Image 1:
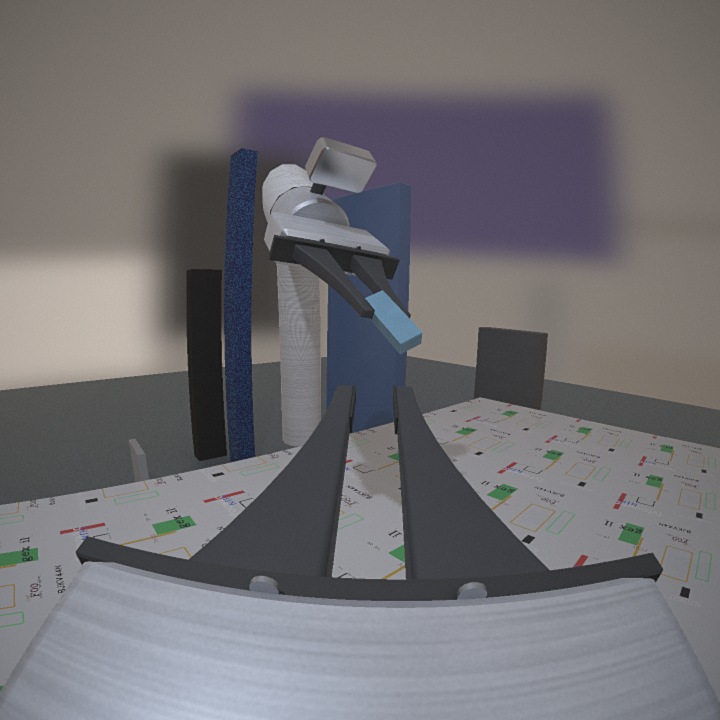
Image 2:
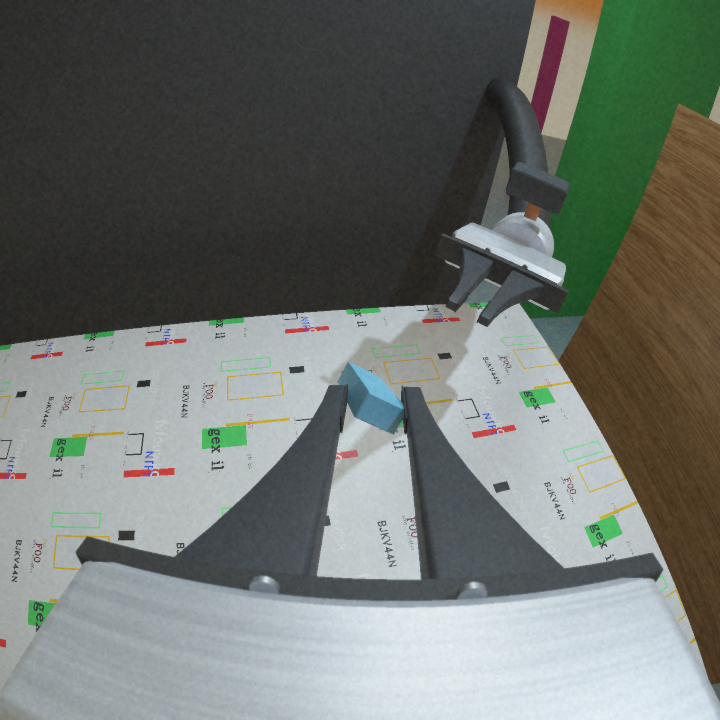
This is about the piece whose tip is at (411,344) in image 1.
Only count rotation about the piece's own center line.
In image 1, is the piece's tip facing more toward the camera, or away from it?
toward
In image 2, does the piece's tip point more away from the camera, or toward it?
away
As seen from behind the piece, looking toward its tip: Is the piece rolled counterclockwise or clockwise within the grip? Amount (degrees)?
clockwise, 28°
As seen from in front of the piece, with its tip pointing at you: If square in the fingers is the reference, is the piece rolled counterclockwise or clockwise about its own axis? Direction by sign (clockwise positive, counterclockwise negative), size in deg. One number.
-28
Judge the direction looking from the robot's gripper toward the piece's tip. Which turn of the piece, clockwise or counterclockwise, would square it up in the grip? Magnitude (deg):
counterclockwise, 28°
